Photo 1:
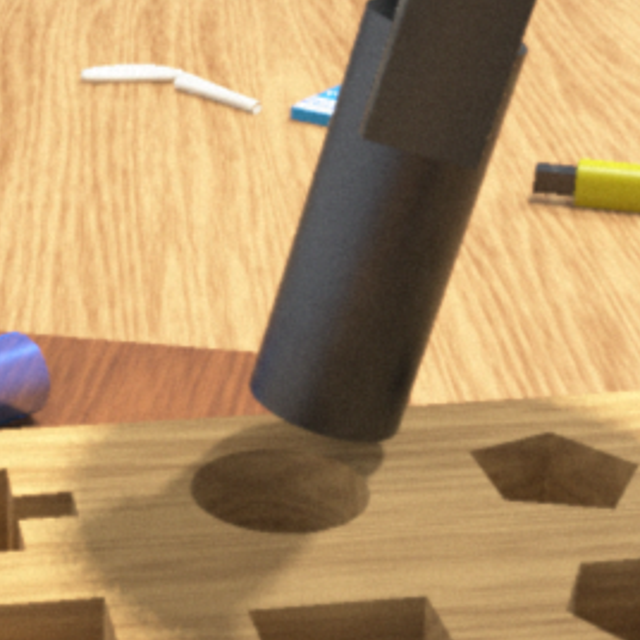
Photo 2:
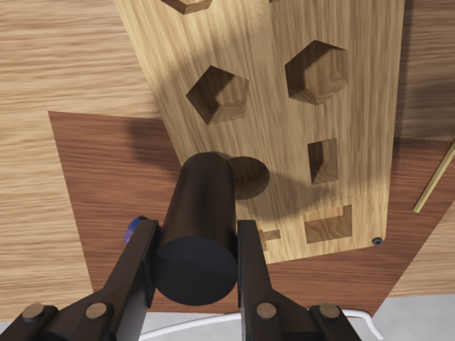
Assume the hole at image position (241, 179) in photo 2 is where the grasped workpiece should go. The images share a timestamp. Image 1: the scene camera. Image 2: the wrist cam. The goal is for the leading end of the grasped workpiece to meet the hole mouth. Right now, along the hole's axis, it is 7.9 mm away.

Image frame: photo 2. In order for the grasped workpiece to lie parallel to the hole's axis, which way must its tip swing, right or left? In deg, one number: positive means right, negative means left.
-1.2
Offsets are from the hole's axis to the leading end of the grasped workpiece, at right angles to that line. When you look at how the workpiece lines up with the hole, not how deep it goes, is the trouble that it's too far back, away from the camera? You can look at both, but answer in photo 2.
No
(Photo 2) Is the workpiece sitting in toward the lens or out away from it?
in
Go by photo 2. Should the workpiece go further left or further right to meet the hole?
right
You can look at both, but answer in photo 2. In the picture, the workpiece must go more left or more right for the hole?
More right
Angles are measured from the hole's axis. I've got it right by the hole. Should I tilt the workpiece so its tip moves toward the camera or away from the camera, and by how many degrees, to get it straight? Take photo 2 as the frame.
Tip toward the camera, 13.7°
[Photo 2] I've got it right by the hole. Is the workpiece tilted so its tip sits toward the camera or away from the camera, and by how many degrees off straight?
Tip away from the camera, 13.7°
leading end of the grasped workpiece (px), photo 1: (324, 404)
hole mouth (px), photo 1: (279, 489)
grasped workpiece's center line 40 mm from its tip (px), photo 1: (388, 207)
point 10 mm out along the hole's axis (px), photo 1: (282, 439)
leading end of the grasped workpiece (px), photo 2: (207, 177)
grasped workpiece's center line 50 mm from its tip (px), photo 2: (199, 230)
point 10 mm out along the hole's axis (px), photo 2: (243, 190)
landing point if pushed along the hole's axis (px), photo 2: (207, 168)
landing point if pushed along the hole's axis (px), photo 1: (321, 442)
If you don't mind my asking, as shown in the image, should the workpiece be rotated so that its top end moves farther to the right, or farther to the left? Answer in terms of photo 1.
Its top end should move 13.6° farther to the left.
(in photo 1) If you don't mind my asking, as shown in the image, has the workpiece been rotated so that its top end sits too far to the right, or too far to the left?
Its top end sits 13.6° too far to the right.
